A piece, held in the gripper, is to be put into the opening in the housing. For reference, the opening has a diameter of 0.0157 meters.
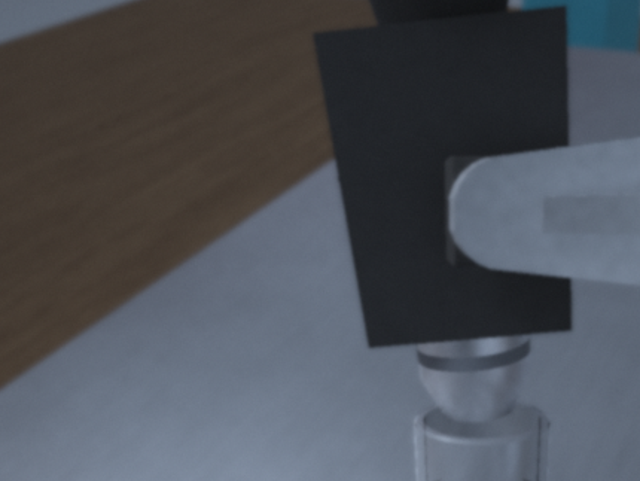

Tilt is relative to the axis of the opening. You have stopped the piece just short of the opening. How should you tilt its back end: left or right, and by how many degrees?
Right, 5.0°

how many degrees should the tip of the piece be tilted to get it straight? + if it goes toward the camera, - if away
+3.9°

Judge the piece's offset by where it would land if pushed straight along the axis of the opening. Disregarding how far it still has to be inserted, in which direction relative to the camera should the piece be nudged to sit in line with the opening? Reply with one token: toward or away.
away

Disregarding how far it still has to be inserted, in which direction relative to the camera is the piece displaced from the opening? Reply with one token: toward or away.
toward

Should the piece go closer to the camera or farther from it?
Farther
